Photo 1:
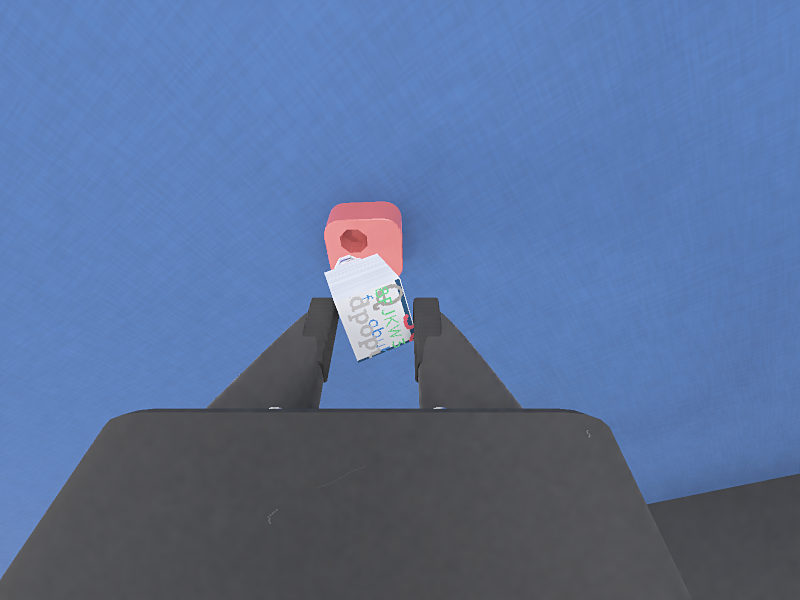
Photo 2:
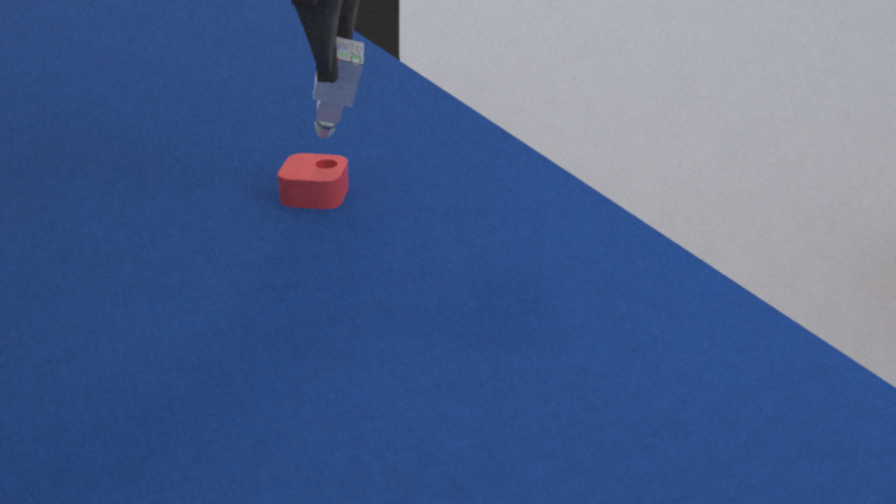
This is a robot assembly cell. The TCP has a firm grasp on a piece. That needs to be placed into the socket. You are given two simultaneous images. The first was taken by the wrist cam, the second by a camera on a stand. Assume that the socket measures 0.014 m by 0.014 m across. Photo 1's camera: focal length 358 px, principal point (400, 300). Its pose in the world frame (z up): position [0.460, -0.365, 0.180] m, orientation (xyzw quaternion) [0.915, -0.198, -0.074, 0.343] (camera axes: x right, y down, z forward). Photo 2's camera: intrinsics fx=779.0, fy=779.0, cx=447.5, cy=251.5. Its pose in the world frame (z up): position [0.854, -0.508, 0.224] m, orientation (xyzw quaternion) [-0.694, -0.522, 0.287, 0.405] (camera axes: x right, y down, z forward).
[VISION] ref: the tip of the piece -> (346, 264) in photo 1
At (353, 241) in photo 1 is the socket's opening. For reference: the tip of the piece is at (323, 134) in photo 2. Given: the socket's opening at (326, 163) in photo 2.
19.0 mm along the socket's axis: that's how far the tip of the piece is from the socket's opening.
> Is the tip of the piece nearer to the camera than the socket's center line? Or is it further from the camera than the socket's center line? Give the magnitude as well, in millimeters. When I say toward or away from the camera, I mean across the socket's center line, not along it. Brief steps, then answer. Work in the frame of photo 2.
Photo 2: tip at (323, 134), socket at (326, 163)
Photo 1: tip at (346, 264), socket at (353, 241)
Let g be the gap along the axis, d the offset away from photo 2's camera, and s the offset to the right in photo 2
s ≈ -0.8 mm
In photo 2 it looks 18.3 mm out along the axis: 0.91 g + 0.41 d = 18.3
In photo 1 it looks -1.5 mm across the axis (right is positive): -0.86 d - 0.5 s = -1.5
Solving: g = 19.1 mm, d = 2.2 mm
Final answer: 2.2 mm further
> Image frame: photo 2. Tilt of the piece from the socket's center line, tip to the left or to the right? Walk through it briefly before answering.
Tip at (323, 134)
50 mm back along its center line: (338, 72)
If it were straight, that would be at (318, 55)
The difference has a component of 18.4 px to the right
At about 1.73 px/mm, that's 18.4 / 1.73 = 10.6 mm
Its tail end leans asin(10.6 / 50) = 12° that way, so its tip points to the left
Final answer: left
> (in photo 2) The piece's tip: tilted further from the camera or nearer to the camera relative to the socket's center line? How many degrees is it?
22 degrees further
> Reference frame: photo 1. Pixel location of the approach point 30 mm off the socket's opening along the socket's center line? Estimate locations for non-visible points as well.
(347, 276)
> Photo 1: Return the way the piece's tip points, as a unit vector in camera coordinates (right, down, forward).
[-0.29, -0.36, 0.89]
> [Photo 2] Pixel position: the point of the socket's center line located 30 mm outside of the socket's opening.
(323, 119)
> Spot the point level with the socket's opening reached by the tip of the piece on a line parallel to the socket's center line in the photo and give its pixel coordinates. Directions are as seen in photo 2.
(325, 162)
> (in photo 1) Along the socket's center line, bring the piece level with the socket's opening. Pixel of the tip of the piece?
(350, 243)
